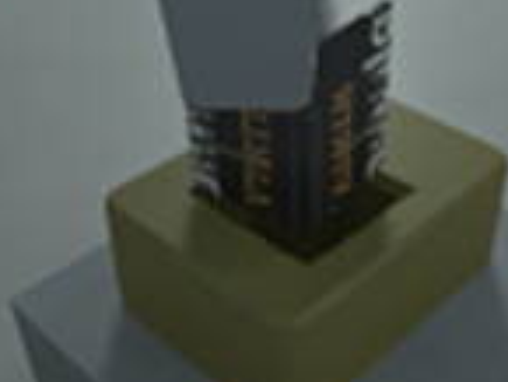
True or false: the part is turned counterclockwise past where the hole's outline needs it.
True
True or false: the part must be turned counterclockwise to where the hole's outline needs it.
False
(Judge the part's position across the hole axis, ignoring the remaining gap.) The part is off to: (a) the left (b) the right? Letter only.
a
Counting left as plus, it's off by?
2.2 mm
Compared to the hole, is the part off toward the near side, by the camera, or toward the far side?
Toward the far side, 2.4 mm.
